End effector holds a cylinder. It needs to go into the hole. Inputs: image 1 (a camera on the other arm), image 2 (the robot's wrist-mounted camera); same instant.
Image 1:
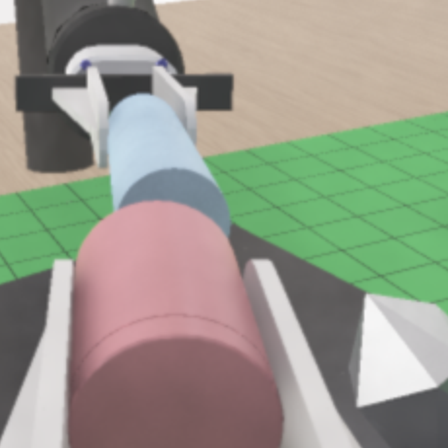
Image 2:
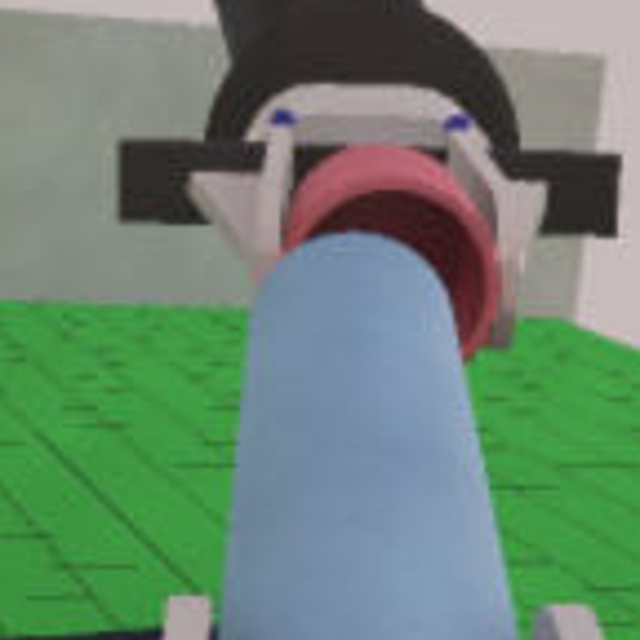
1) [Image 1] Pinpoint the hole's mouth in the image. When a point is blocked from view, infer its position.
(155, 274)
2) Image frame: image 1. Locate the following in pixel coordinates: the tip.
(172, 224)
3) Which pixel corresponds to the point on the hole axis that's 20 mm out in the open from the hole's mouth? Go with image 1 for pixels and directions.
(149, 232)
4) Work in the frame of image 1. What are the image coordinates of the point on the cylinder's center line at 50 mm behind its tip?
(157, 174)
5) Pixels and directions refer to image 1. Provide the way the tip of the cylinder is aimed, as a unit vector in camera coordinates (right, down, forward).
[0.01, 0.26, -0.97]
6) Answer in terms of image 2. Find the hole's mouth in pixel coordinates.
(389, 286)
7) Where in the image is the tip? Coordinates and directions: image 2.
(350, 331)
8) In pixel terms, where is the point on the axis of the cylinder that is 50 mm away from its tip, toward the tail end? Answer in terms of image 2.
(358, 482)
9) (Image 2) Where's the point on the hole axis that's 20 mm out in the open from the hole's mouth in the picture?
(394, 310)
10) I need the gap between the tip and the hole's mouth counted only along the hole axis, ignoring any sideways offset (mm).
27.7 mm
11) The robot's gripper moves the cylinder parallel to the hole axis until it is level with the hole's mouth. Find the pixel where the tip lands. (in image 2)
(347, 296)
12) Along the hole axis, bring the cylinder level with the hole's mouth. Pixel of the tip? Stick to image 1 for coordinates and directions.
(184, 281)
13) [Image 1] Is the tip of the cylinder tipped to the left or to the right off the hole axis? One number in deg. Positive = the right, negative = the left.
2
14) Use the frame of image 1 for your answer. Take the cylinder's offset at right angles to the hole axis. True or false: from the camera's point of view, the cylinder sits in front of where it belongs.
False
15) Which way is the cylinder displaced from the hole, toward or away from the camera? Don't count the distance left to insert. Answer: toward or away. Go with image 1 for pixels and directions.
away
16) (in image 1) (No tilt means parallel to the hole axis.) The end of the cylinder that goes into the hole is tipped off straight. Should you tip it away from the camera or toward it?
away
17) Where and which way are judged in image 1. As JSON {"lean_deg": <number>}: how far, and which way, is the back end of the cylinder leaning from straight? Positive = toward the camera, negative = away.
{"lean_deg": -7}
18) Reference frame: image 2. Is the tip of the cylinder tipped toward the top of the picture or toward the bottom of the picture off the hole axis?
Up
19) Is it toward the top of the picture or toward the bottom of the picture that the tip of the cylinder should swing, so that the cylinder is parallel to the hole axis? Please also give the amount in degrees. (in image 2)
Down, 8°
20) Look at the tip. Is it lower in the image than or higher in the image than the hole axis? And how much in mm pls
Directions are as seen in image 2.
Lower, 1.3 mm
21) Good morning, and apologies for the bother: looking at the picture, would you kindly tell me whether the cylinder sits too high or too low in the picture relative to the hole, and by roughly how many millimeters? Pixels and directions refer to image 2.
Too low, by 1.3 mm
